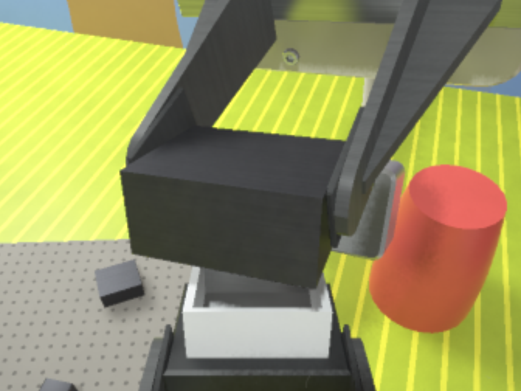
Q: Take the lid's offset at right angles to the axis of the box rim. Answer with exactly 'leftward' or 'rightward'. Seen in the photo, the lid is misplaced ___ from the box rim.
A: leftward

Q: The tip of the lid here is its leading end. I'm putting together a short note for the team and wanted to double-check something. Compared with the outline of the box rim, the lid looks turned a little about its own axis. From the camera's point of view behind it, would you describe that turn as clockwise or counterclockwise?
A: Clockwise

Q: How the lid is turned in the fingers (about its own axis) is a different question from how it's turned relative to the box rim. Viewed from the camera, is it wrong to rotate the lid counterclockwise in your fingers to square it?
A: Yes
